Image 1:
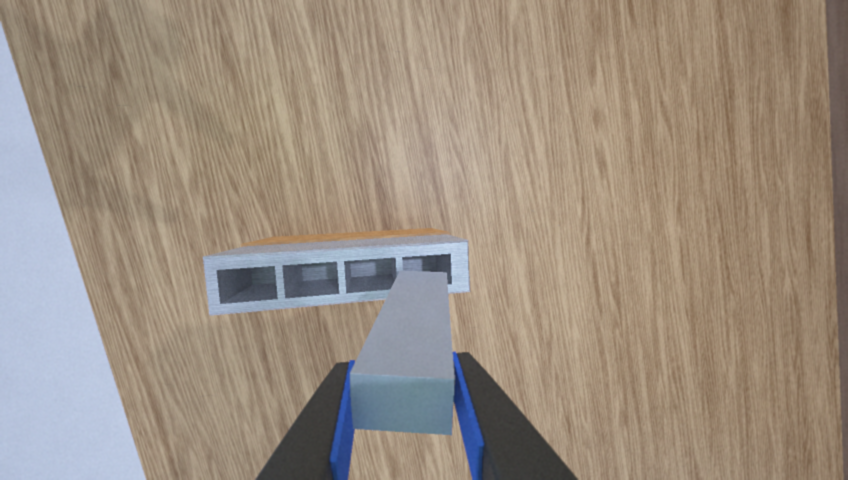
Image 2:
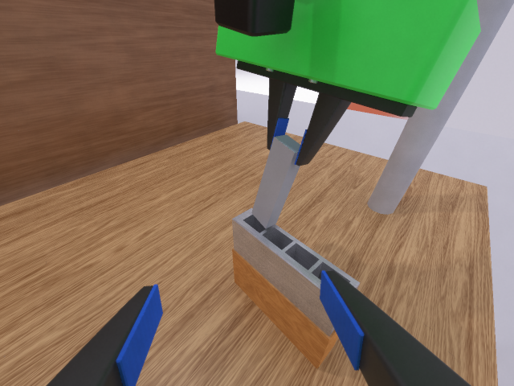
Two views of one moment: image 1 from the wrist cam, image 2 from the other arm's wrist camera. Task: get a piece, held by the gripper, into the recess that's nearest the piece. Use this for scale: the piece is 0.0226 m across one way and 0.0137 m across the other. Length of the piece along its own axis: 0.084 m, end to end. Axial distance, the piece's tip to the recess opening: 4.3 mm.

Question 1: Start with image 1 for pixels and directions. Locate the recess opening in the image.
(427, 270)
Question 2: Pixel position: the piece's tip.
(422, 285)
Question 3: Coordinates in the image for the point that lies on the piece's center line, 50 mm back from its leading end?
(414, 332)
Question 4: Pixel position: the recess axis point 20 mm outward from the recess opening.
(435, 279)
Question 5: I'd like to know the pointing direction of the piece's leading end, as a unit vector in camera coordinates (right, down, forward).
[0.05, -0.17, 0.98]
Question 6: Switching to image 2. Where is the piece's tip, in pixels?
(263, 218)
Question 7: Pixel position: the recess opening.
(256, 222)
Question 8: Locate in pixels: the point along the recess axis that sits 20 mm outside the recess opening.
(257, 206)
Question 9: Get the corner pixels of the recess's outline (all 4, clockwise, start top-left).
(242, 220), (254, 213), (271, 225), (259, 233)
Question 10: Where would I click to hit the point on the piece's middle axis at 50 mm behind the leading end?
(277, 178)
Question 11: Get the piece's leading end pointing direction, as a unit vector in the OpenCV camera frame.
[-0.22, 0.74, 0.64]
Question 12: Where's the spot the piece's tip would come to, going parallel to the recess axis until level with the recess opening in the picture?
(263, 221)
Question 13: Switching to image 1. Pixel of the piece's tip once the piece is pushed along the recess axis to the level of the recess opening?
(421, 283)
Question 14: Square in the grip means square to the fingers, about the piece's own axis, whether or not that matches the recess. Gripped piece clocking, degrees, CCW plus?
-4°
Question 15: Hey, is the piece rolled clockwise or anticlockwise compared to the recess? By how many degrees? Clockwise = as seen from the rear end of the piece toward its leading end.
clockwise, 4 degrees
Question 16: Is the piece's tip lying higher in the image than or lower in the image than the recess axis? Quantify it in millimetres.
lower, 6.1 mm
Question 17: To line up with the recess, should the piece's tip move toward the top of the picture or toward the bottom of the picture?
up
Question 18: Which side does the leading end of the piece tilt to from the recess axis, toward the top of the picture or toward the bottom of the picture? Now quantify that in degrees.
up, 5 degrees
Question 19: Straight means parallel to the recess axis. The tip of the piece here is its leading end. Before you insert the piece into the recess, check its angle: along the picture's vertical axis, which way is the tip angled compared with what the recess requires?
Up
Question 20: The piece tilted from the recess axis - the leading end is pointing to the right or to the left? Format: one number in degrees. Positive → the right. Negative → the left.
13
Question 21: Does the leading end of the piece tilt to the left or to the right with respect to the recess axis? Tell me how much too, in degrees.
right, 13 degrees
